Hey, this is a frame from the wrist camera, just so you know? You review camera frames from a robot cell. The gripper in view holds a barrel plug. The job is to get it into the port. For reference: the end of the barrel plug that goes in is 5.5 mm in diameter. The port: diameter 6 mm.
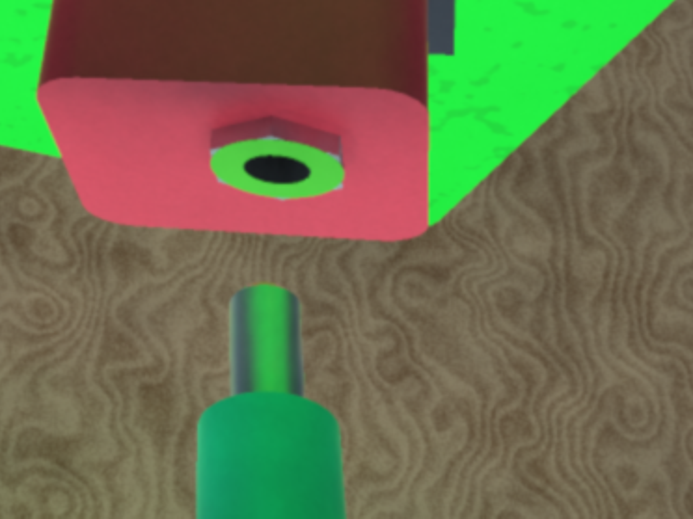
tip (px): [264, 296]
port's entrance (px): [276, 169]
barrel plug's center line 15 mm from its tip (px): [270, 485]
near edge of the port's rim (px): [277, 154]
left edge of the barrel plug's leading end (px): [239, 295]
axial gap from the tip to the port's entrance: 15 mm
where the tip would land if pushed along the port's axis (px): [274, 123]
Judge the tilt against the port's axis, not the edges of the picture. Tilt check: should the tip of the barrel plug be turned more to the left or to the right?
right
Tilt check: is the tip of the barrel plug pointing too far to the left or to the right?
left
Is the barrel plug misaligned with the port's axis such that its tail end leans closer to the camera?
yes
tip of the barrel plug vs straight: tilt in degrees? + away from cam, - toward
+14°
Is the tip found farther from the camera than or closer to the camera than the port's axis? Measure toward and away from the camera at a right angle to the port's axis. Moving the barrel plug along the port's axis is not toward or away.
closer
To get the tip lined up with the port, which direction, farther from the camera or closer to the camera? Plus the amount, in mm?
farther, 9 mm
